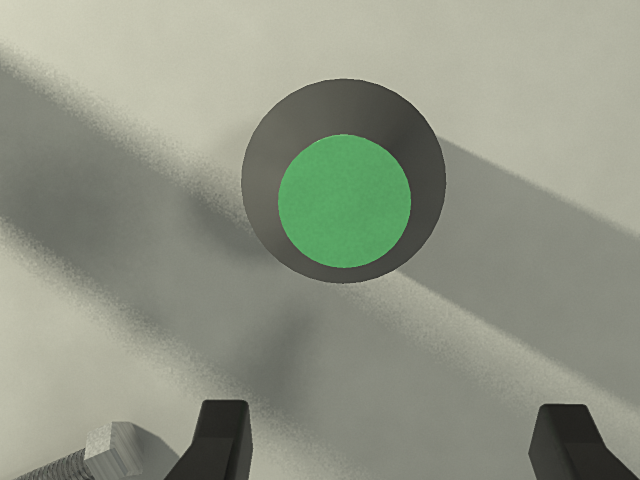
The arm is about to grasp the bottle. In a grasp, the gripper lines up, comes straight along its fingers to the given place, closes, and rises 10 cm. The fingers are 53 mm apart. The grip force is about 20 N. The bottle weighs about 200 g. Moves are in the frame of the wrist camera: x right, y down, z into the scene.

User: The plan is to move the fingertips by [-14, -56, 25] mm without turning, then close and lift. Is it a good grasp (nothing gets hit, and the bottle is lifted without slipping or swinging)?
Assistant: Yes.

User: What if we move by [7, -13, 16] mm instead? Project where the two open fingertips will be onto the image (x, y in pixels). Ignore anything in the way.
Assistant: [293, 344] and [540, 347]
